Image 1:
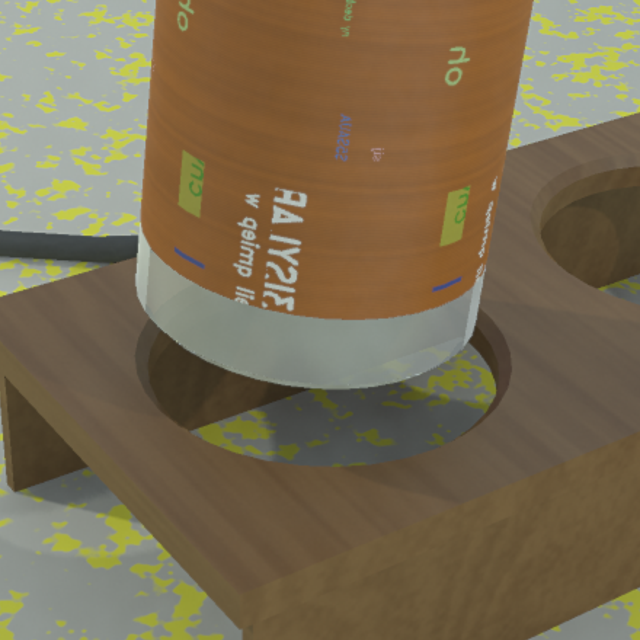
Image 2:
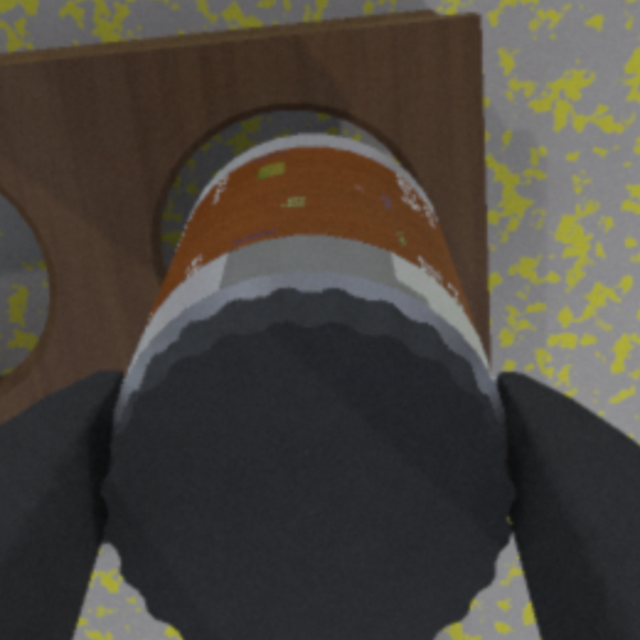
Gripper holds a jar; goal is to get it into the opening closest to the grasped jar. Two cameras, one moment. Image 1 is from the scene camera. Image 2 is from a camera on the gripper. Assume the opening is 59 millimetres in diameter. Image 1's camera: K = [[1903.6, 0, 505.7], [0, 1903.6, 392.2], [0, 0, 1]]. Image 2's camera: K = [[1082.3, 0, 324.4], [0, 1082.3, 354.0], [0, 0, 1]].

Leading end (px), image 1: (306,305)
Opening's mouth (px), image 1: (325,353)
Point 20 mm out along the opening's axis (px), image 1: (328,251)
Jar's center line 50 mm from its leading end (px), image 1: (343,18)
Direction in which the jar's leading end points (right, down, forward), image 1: [-0.16, 0.84, 0.51]
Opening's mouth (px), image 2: (293,245)
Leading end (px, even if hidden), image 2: (313,261)
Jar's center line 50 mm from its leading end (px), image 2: (311,352)
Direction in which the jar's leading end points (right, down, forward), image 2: [0.00, -0.39, 0.92]
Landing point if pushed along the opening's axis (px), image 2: (309,246)
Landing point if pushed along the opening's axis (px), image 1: (305,357)
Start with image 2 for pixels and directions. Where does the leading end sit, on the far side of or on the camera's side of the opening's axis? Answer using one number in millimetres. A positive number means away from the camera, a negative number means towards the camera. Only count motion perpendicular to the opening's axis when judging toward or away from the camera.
+1.3
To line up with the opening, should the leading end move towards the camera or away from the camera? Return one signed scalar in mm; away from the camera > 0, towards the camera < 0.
-1.3
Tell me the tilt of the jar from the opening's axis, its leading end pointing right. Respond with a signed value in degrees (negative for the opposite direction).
+6
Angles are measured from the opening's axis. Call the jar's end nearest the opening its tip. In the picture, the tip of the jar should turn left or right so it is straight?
left
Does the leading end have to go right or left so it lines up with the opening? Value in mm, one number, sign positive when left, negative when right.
+3.3
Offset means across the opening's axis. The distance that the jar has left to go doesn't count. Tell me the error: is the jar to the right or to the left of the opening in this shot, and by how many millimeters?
To the right, 3.3 millimeters
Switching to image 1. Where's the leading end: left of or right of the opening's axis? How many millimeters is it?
Left, 3.3 mm
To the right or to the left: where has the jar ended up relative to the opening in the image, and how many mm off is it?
To the left, 3.3 mm
